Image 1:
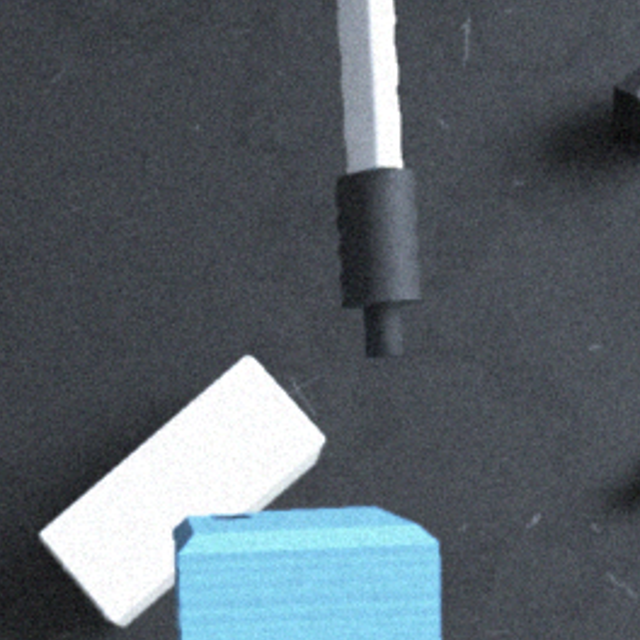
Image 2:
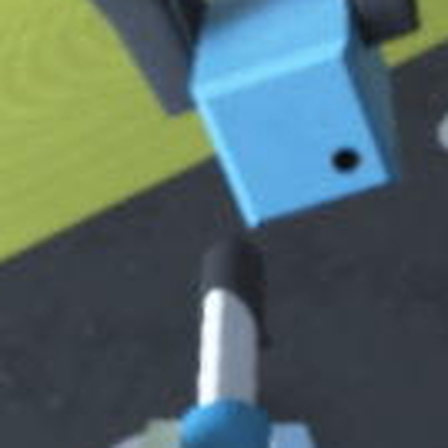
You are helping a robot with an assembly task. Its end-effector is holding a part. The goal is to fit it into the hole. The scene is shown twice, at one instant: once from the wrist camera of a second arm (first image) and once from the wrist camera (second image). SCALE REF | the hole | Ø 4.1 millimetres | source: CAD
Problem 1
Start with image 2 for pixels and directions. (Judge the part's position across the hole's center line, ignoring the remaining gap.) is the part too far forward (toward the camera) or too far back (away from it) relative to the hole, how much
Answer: too far back, 5.0 mm
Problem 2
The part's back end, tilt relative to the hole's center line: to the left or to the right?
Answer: Right
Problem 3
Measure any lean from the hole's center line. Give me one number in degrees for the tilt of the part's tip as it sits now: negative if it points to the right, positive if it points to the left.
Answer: +2°
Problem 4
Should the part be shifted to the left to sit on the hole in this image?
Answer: No
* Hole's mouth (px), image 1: (231, 517)
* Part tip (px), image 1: (384, 356)
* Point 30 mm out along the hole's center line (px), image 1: (221, 215)
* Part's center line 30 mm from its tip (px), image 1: (366, 43)
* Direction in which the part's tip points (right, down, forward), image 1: [0.08, 0.99, 0.11]
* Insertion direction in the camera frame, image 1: [0.05, 0.99, 0.12]
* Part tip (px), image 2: (234, 245)
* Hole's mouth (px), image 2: (346, 160)
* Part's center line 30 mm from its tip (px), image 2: (229, 387)
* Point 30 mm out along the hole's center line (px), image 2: (351, 278)
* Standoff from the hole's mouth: 15.4 mm
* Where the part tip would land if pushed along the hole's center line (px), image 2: (240, 188)
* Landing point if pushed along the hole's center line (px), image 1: (387, 511)
